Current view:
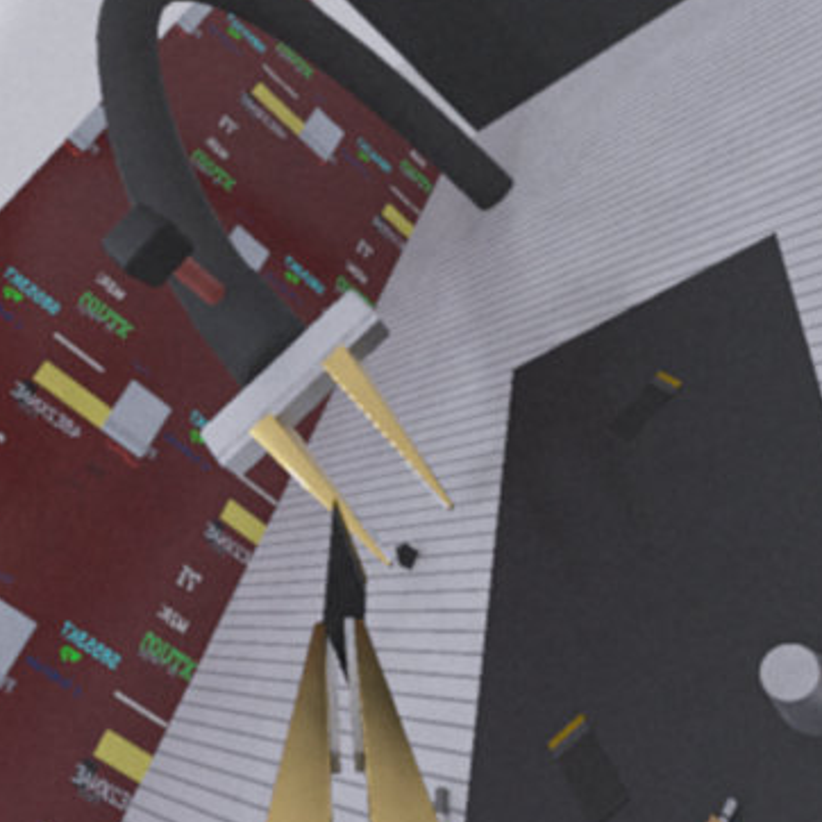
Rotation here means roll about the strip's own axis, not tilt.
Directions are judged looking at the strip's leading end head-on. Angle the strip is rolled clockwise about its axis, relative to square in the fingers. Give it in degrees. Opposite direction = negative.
17
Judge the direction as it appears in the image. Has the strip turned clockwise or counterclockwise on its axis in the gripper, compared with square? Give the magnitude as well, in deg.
Counterclockwise, 17 degrees
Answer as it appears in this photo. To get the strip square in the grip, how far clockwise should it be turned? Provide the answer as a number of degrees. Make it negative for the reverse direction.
17
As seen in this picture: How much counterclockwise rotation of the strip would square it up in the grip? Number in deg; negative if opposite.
-17
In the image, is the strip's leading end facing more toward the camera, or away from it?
Away
